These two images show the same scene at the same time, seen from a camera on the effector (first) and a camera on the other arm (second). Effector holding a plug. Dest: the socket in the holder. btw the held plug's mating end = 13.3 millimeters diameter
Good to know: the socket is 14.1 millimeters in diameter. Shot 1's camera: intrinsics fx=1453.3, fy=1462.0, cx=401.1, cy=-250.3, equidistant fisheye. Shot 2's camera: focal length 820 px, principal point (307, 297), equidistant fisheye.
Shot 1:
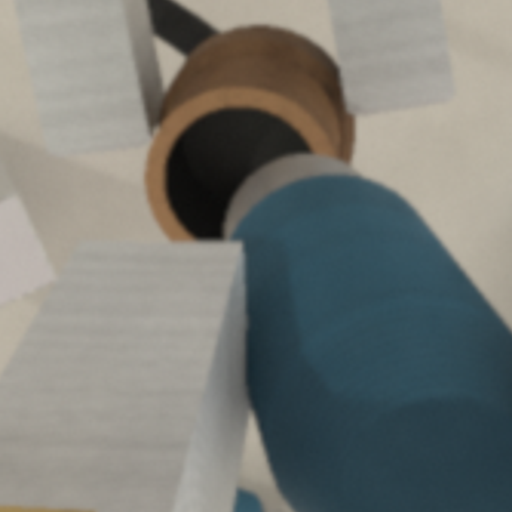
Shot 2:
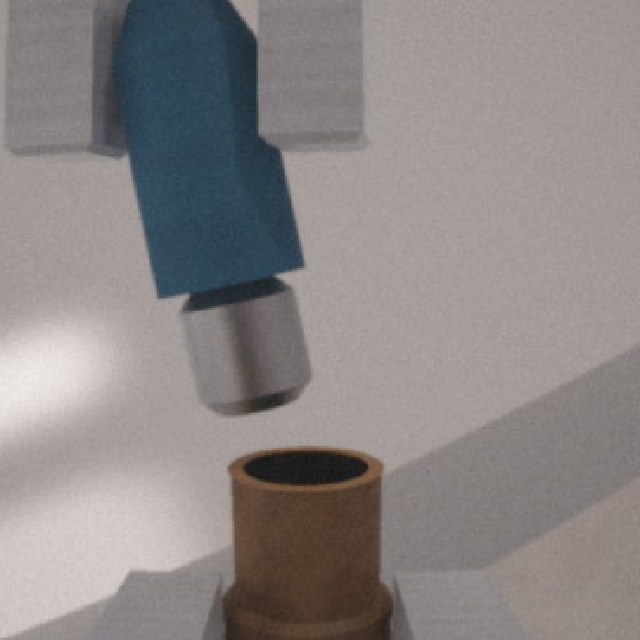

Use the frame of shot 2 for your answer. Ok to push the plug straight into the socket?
Not yet. Tilt the plug's back end 11.4° right, pivoting on its tip. Shift the plug 5 mm right and 3 mm towards the camera. Then push it straight in.

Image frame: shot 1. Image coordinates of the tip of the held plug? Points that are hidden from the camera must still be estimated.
(301, 223)

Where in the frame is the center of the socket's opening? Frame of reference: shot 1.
(241, 182)

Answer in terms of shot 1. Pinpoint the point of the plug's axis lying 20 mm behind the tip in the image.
(344, 308)

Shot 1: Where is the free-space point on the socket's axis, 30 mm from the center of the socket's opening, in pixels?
(204, 307)

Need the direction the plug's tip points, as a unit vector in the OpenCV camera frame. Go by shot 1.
[-0.22, 0.01, 0.98]

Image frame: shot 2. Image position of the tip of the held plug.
(258, 405)

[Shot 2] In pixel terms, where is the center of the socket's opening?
(305, 467)

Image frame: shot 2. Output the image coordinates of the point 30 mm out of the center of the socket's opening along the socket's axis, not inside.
(303, 193)

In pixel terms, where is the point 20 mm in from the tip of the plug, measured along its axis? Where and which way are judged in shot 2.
(220, 230)

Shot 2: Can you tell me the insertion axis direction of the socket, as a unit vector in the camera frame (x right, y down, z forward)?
[0.01, 1.00, 0.08]

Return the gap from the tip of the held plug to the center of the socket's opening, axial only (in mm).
7

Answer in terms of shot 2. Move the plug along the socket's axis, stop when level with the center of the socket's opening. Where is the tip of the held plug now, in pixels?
(260, 461)

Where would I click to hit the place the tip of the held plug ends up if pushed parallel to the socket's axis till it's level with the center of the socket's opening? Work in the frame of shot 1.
(304, 199)

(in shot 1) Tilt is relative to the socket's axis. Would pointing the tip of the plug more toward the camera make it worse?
No

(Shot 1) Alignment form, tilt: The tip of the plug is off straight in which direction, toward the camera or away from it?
The tip is off straight by 3.0° away from the camera.
